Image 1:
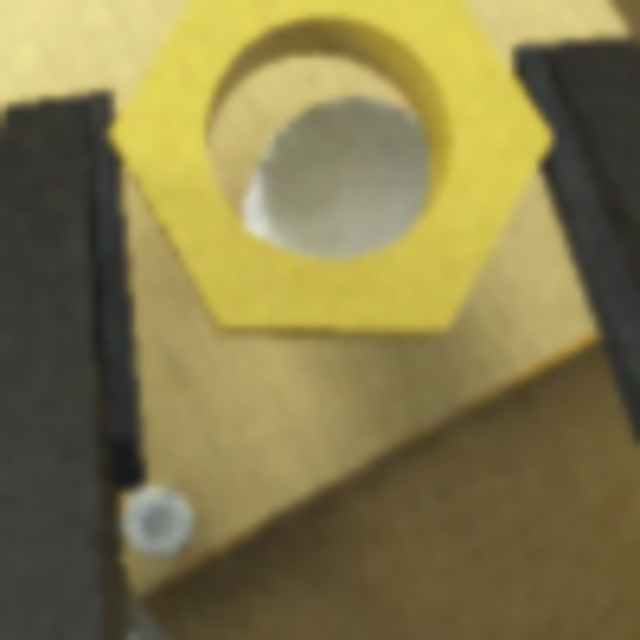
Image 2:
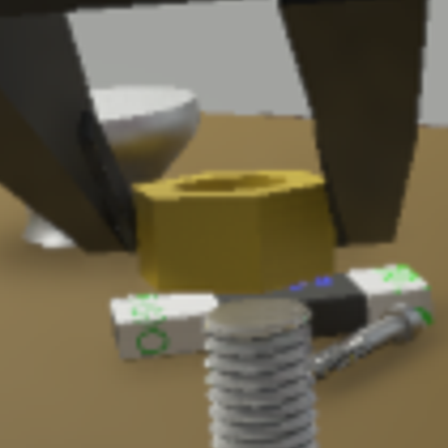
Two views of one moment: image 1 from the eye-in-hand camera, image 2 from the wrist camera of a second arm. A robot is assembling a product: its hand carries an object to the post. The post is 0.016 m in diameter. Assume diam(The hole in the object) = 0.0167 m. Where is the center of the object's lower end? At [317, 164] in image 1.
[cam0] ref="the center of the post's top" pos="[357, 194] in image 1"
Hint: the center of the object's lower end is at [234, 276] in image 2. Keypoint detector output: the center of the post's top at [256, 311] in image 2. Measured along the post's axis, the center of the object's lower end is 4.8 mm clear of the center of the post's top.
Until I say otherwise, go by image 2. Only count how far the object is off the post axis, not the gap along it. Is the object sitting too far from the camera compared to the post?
Yes

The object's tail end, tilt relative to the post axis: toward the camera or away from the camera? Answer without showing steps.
away

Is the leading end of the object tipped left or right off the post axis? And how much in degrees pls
left, 1°

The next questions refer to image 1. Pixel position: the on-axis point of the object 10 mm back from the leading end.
[325, 143]

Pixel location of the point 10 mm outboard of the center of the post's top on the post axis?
[369, 187]

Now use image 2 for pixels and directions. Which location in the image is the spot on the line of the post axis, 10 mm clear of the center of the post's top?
[251, 244]

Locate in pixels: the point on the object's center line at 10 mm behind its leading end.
[231, 208]

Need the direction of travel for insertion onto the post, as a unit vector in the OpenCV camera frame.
[0.10, 0.95, 0.29]

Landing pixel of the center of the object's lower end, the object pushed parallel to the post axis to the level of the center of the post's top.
[237, 307]

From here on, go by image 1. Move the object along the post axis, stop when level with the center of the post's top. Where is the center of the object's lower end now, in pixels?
[313, 168]

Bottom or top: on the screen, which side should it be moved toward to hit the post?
bottom
